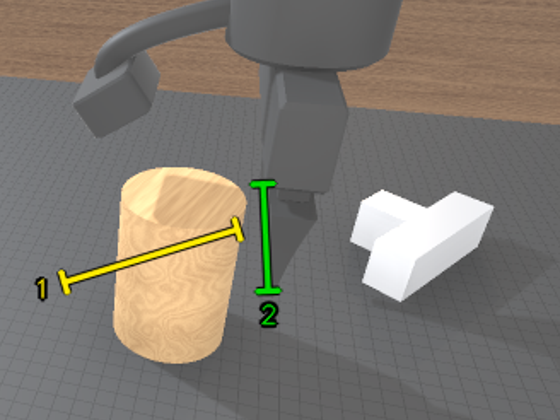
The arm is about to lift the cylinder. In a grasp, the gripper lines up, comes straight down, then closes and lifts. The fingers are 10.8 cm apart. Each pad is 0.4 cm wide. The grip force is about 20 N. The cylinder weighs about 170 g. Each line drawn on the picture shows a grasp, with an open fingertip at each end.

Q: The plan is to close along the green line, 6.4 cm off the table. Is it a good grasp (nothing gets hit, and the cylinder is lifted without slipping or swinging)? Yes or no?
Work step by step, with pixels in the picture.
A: Open fingertips: [268, 291] and [263, 183]
Way in: clear.
Between the pads: nothing. They close 1.1 cm to the side of it.
Answer: No
